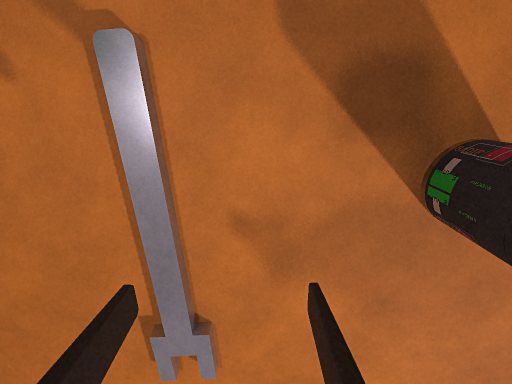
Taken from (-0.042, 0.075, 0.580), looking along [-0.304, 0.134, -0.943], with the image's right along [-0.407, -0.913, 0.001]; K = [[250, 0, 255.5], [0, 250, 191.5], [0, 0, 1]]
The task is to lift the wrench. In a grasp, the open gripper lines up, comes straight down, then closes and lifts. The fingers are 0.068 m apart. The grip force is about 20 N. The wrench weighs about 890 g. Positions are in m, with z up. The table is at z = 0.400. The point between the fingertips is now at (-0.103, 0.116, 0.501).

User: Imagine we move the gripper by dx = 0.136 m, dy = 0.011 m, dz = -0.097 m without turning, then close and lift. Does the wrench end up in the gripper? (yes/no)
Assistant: no

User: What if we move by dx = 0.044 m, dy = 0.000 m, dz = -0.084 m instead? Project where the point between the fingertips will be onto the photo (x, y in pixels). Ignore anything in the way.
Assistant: (208, 155)

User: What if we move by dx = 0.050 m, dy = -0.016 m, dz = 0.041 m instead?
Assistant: (142, 226)

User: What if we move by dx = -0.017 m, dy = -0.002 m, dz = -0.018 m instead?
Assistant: (245, 293)

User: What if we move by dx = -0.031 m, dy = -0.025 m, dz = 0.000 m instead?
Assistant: (308, 330)
